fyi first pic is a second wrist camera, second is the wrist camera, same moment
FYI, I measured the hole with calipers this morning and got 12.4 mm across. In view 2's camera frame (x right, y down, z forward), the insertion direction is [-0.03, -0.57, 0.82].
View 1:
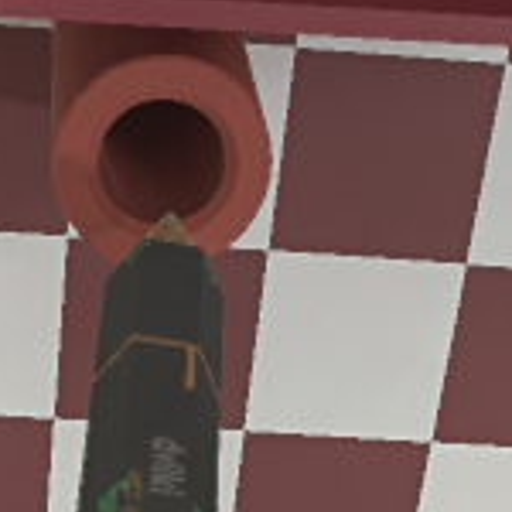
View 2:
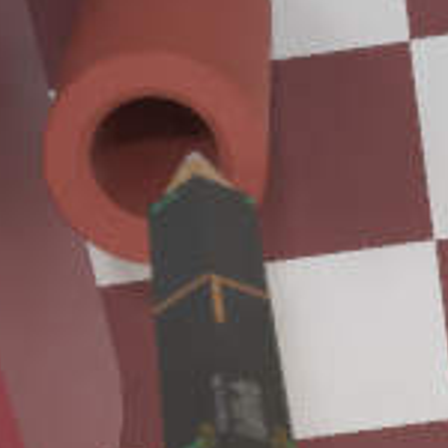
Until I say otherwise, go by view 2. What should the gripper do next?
Swing the grasped workpiece's rear end 6 degrees left and 3 degrees to the near side, pivoting on its leading end. Shift the grasped workpiece 3.6 mm left and 2.3 mm to the far side. Then guide it straight in.
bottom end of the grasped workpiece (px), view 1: [170, 218]
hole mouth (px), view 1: [162, 166]
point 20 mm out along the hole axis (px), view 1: [172, 246]
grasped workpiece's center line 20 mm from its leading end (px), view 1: [162, 319]
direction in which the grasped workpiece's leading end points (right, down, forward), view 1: [0.05, -0.63, 0.77]
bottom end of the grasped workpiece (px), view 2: [194, 157]
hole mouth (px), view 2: [154, 163]
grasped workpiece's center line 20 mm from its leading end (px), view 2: [207, 260]
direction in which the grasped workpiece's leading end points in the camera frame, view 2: [-0.12, -0.61, 0.78]
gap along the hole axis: 2.5 mm
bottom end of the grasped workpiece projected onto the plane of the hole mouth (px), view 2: [195, 147]
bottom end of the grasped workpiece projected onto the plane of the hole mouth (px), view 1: [169, 208]
